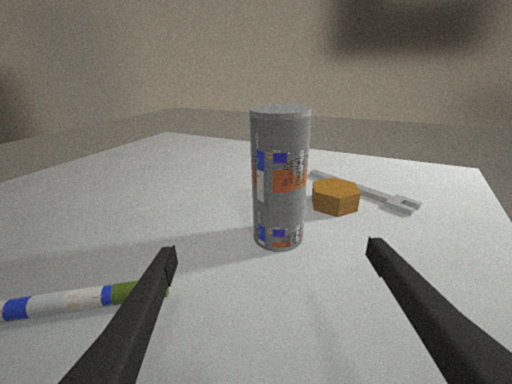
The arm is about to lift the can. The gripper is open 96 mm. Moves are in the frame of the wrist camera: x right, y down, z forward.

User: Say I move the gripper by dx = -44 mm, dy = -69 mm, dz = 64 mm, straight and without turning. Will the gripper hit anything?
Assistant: No.

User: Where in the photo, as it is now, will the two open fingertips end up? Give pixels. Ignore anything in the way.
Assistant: (143, 141) and (272, 136)

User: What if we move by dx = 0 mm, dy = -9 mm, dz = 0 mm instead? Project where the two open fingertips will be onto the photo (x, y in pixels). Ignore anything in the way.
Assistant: (176, 235) and (366, 227)

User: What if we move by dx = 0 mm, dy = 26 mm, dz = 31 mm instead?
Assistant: (191, 284) and (345, 277)

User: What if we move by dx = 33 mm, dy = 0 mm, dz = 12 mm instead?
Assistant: (244, 248) and (417, 241)

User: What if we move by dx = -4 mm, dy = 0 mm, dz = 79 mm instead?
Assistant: (201, 230) and (321, 225)
